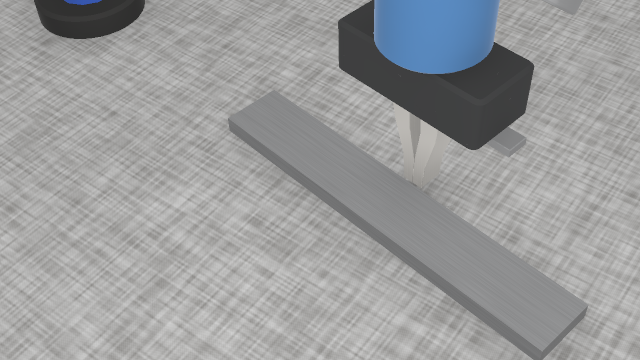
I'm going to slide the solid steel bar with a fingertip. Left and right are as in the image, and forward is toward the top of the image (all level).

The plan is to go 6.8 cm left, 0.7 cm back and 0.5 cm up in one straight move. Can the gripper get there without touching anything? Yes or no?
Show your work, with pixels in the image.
Path of the gripper's tip: [421, 175] to [320, 179]
Height above the table: 0.5 cm to 1.0 cm
After 0.9 cm, a finger hits the solid steel bar at [400, 176].
Answer: No
